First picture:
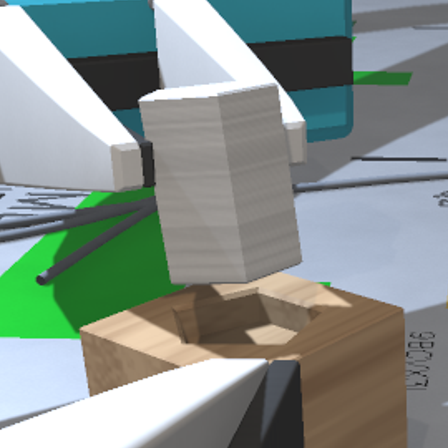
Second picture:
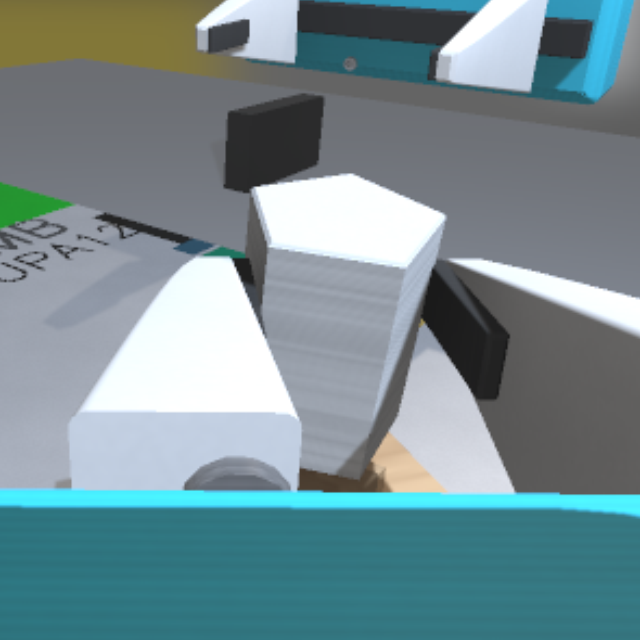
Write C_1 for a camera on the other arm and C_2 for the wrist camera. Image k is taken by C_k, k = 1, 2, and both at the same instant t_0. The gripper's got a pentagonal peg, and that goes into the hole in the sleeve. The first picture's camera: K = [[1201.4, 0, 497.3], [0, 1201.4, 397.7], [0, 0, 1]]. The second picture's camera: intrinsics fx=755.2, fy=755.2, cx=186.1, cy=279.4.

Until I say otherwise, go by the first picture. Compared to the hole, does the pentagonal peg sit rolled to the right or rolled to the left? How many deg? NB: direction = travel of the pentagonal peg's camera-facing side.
15 degrees left
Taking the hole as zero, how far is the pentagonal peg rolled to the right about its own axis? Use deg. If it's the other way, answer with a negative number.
-15
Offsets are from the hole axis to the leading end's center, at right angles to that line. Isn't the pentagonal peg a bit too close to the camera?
Yes
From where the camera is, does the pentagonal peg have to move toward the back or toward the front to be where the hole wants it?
back
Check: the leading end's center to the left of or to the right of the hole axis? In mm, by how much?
1.2 mm left
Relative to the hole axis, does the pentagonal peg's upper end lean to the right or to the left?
left
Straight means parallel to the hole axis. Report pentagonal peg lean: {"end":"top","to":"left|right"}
{"end":"top","to":"left"}
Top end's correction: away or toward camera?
toward
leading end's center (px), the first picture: [234, 270]
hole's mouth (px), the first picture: [245, 316]
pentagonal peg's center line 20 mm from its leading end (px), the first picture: [217, 161]
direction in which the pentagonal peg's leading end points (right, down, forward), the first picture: [0.08, 0.94, 0.34]
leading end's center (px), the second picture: [310, 419]
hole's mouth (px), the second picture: [290, 487]
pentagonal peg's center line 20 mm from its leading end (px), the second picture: [329, 302]
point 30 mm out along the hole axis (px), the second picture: [310, 300]
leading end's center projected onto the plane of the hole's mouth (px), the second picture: [303, 478]
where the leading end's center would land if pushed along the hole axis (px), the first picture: [239, 322]
